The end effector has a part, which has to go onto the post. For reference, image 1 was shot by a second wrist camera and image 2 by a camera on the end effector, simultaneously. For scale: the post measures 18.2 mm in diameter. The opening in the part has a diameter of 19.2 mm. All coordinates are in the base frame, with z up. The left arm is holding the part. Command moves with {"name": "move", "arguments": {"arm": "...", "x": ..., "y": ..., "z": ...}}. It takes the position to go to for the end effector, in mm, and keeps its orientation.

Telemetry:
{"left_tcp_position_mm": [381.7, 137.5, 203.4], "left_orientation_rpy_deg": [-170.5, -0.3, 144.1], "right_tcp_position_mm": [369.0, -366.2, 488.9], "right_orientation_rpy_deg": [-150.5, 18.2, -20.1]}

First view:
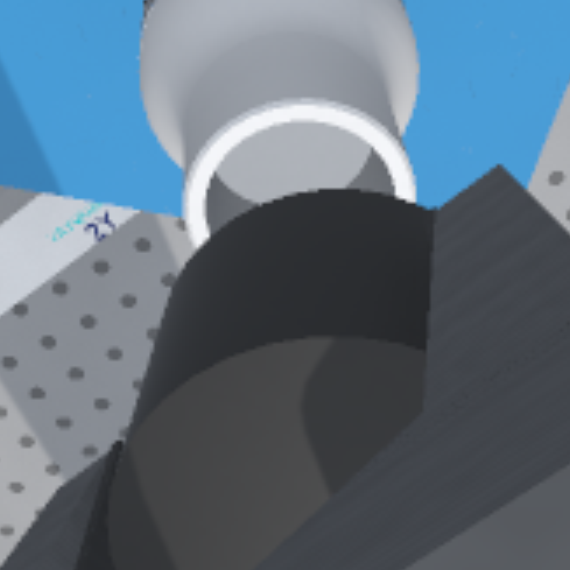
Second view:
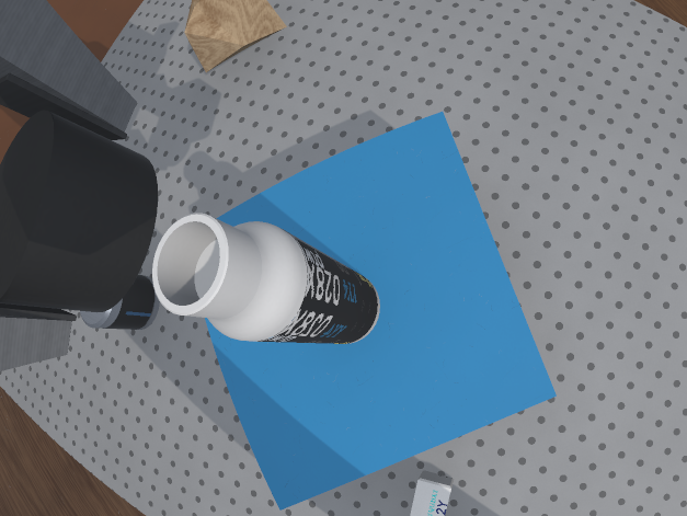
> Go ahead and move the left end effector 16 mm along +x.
{"name": "move", "arguments": {"arm": "left", "x": 397.7, "y": 137.5, "z": 203.4}}
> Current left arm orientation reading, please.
[-170.5, -0.3, 144.1]
